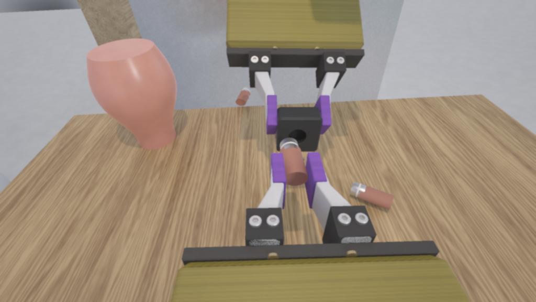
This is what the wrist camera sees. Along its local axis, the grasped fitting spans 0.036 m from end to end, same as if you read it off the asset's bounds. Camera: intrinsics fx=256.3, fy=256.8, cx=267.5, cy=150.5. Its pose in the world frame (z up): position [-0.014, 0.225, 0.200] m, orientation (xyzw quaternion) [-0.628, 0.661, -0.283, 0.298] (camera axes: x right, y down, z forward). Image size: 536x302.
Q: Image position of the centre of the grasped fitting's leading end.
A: x=288, y=144
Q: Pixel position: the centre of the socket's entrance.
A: x=297, y=137
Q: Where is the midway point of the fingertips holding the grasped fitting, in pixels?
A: x=293, y=167
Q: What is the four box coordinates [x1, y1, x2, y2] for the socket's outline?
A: [288, 129, 306, 143]
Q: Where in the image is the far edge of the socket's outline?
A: x=298, y=143
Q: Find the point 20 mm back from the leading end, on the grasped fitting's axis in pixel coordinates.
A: x=292, y=162
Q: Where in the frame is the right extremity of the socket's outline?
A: x=306, y=135
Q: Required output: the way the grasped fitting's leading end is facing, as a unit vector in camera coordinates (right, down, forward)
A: [-0.07, -0.61, 0.79]
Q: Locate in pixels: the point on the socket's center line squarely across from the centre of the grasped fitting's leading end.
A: x=299, y=145
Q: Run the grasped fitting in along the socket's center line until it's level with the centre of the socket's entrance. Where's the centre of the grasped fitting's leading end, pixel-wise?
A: x=287, y=136
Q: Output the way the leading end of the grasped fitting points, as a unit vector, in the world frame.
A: [1.00, 0.04, -0.06]
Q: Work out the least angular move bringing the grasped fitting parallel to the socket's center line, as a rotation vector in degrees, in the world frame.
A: [0, -2, -2]
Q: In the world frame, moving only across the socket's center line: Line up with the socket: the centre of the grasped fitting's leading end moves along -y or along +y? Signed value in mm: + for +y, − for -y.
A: -7.7
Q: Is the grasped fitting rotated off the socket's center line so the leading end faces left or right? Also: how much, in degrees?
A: 2.4 degrees left
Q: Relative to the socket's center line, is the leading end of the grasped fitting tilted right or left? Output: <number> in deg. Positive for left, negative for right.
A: 2.4
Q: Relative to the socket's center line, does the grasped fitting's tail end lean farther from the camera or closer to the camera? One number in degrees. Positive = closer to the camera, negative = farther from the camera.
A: 1.6
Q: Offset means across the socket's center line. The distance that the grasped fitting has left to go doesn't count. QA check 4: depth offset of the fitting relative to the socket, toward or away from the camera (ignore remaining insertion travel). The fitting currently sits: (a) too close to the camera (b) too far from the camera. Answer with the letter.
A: a
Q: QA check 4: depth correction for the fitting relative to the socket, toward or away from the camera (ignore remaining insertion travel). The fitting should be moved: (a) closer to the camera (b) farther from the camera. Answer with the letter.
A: b
